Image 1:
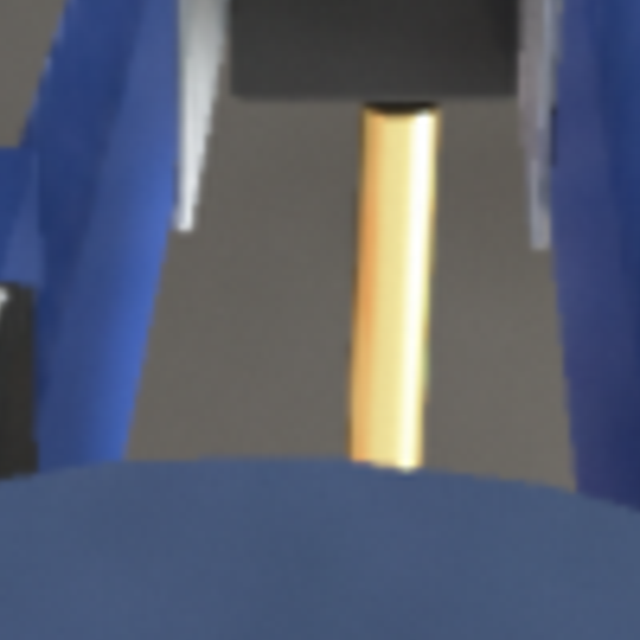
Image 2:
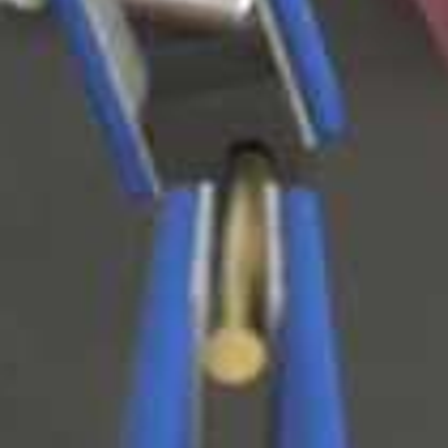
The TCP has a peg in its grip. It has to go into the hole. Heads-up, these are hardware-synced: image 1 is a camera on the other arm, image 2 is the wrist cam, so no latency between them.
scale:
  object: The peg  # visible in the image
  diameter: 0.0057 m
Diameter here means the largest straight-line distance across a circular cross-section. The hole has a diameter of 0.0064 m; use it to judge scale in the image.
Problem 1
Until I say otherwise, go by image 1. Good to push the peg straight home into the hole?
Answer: Yes. It's lined up and straight, so push it straight in.
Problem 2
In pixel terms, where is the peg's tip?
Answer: (399, 102)
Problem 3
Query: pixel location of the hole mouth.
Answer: (403, 53)
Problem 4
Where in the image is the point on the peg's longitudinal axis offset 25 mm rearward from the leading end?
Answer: (385, 409)
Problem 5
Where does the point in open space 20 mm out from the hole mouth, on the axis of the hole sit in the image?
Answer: (394, 303)
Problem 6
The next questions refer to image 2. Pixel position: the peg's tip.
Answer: (247, 171)
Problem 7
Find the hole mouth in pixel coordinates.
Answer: (248, 161)
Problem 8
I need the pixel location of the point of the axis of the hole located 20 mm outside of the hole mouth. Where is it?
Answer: (247, 208)
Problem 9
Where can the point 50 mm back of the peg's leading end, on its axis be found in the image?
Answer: (237, 312)
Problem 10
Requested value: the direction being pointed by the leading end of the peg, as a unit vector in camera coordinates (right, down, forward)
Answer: [0.08, -0.34, 0.94]
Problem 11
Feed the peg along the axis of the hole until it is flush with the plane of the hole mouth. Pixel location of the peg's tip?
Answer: (248, 162)
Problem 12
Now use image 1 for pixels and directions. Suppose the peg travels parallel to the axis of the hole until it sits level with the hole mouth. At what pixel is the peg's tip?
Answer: (401, 52)
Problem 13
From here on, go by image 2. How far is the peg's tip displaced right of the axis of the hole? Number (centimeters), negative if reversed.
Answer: 0.0
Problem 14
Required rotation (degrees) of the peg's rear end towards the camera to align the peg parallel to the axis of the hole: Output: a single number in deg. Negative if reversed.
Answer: 0
